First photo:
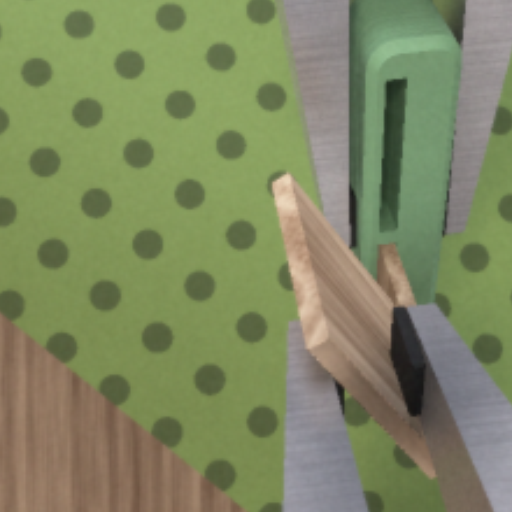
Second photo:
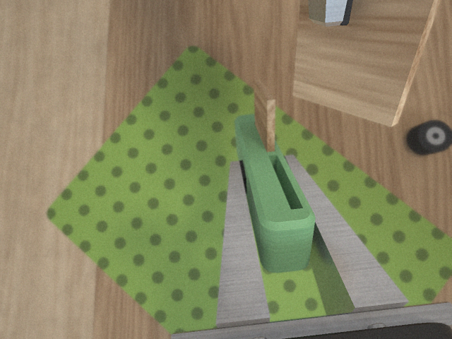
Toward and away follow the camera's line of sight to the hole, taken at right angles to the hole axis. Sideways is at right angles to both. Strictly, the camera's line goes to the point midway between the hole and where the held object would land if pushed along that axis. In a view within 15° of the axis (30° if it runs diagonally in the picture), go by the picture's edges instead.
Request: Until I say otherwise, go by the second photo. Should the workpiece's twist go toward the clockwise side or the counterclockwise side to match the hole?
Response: clockwise
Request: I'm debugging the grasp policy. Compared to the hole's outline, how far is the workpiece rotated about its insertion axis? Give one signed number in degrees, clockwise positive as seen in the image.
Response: -31°
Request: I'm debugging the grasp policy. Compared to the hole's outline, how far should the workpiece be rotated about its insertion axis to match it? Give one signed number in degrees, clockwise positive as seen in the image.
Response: 31°
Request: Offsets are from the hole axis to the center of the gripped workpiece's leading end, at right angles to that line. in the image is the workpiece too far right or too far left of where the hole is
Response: too far right
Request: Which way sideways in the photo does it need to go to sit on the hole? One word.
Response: left
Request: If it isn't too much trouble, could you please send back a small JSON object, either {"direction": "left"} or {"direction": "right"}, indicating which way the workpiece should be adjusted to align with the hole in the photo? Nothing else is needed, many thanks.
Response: {"direction": "left"}
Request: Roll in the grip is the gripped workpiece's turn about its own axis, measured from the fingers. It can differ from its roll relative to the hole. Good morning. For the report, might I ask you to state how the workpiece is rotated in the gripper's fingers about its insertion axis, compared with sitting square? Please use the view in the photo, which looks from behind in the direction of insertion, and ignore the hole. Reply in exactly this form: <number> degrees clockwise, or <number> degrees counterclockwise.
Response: 31 degrees counterclockwise
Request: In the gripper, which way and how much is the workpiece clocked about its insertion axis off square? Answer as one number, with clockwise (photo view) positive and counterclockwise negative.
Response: -31°
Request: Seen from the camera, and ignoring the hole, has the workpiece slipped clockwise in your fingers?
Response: No
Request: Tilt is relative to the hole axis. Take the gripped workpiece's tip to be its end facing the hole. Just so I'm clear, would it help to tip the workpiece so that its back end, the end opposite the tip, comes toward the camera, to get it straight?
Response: No
